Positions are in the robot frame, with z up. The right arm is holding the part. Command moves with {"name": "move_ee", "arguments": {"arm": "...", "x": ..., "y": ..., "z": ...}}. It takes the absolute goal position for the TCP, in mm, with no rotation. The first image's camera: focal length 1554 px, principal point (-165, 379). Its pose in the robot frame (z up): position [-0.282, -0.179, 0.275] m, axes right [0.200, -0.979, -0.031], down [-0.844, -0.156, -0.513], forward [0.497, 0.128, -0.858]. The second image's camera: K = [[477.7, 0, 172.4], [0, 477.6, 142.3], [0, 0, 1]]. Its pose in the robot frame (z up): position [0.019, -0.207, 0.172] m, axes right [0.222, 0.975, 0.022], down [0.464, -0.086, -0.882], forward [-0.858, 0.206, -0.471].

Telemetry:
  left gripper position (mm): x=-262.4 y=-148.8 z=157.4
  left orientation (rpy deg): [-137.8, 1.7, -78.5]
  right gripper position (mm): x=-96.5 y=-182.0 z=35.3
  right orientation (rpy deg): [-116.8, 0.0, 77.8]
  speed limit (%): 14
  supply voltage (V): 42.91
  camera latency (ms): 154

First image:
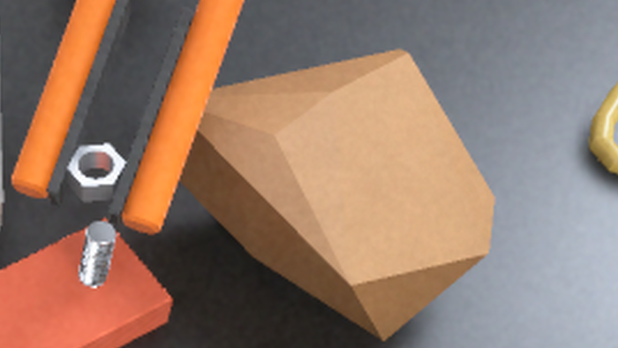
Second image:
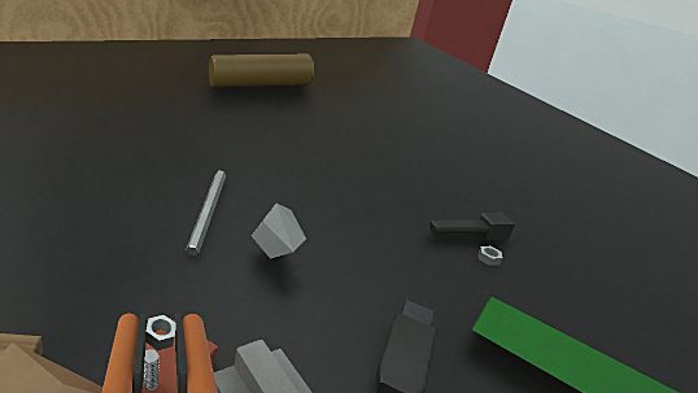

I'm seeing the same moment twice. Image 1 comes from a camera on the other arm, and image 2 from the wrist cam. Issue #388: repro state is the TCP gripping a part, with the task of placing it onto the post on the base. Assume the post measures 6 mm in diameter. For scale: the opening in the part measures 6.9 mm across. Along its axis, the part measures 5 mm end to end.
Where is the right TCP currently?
x=-96.5 y=-182.0 z=35.3
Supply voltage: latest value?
42.91 V
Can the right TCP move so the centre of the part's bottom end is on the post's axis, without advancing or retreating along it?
{"name": "move_ee", "arguments": {"arm": "right", "x": -99.3, "y": -184.7, "z": 35.3}}
